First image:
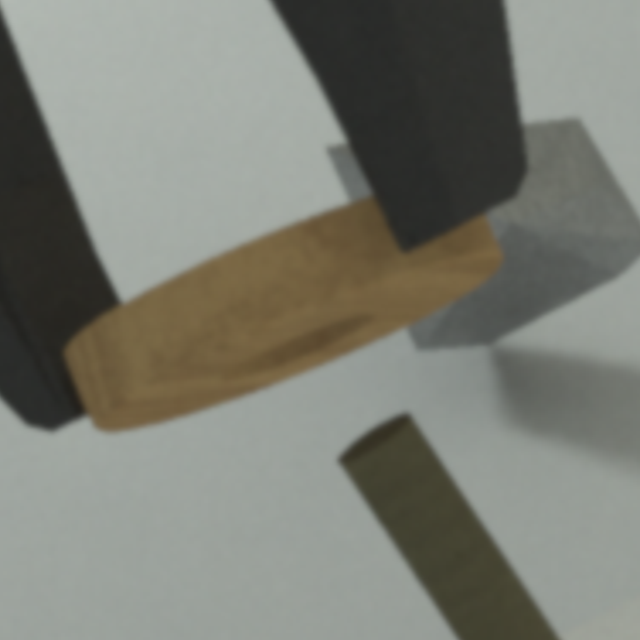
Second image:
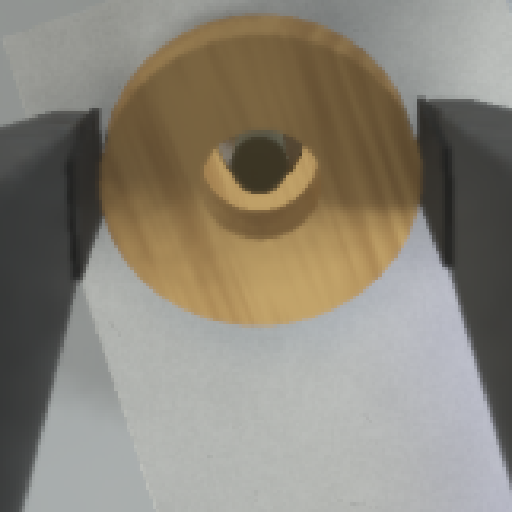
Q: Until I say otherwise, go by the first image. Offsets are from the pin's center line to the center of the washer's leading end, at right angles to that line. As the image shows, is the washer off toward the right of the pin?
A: No
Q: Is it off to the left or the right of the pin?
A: left
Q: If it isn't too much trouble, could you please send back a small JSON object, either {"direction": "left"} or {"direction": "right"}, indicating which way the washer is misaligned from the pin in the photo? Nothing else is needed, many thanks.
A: {"direction": "left"}
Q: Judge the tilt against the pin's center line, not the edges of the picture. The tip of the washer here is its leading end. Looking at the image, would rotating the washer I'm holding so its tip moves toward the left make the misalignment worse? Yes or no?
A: Yes
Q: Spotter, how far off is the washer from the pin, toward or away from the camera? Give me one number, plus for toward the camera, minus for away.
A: +1 mm
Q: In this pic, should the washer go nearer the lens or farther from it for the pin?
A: Farther
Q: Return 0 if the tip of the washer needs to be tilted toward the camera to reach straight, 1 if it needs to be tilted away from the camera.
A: 1
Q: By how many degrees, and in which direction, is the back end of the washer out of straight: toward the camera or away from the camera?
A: 18°, away from the camera
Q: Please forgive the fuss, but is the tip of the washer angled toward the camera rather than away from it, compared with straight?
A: Yes
